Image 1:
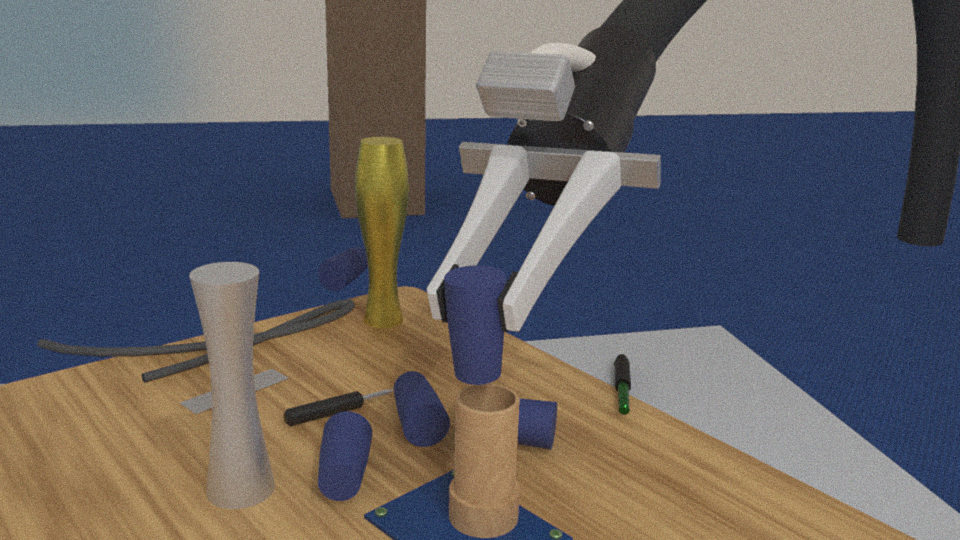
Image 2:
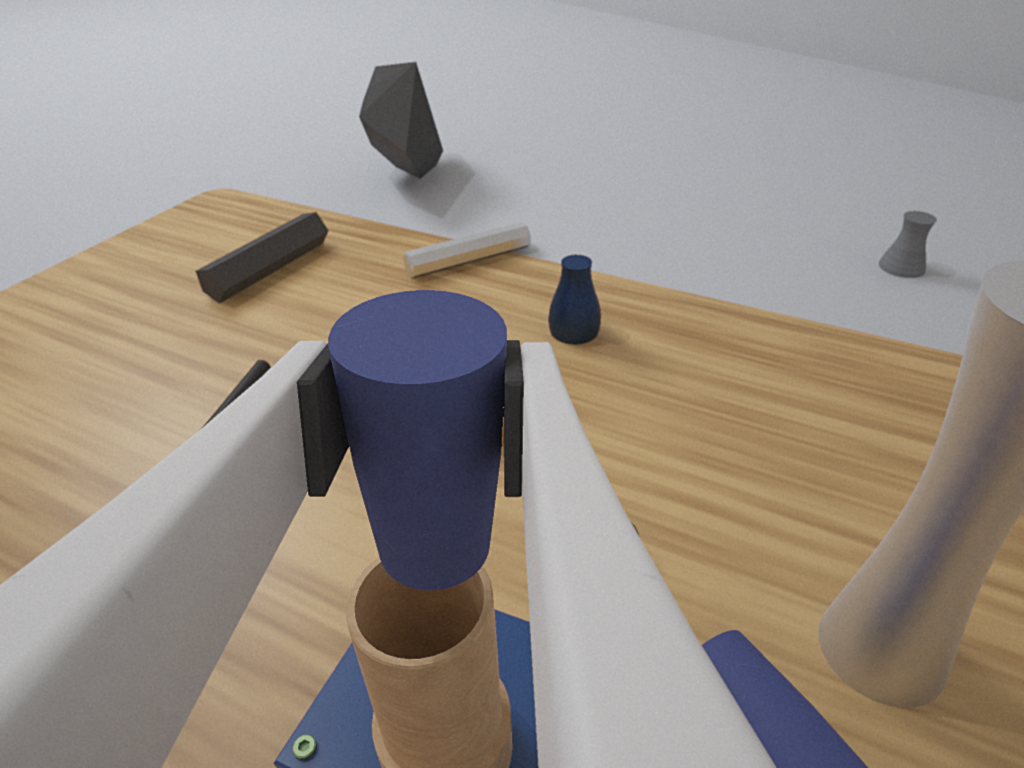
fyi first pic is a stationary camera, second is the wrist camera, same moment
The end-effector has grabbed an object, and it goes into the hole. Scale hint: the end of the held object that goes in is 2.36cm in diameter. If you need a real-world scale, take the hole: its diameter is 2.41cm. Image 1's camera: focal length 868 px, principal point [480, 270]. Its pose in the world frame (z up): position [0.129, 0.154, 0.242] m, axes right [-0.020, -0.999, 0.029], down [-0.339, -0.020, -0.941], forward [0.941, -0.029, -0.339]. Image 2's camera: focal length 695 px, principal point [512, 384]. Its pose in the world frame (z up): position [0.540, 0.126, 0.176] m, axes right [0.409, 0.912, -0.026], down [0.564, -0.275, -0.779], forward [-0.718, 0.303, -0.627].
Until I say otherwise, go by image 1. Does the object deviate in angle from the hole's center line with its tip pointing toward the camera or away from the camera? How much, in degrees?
Away, 2°

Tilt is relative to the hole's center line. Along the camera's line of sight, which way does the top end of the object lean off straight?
Toward the camera

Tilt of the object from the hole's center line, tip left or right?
Right

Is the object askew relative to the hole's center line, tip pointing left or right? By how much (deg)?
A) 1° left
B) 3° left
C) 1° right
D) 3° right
D

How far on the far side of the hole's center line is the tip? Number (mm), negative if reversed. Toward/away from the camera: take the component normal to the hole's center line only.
-1.3

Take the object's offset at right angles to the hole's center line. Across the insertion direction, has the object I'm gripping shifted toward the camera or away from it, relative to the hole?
It has shifted toward the camera.
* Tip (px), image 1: [478, 373]
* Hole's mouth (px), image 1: [487, 397]
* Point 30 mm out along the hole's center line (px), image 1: [489, 334]
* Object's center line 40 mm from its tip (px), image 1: [475, 286]
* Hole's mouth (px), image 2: [419, 598]
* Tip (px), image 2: [434, 544]
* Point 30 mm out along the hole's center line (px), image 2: [399, 488]
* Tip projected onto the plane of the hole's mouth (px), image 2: [440, 585]
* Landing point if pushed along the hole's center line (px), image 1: [477, 398]

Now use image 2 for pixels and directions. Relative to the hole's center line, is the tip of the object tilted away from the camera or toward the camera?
Toward

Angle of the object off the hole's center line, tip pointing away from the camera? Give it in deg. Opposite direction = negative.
-2
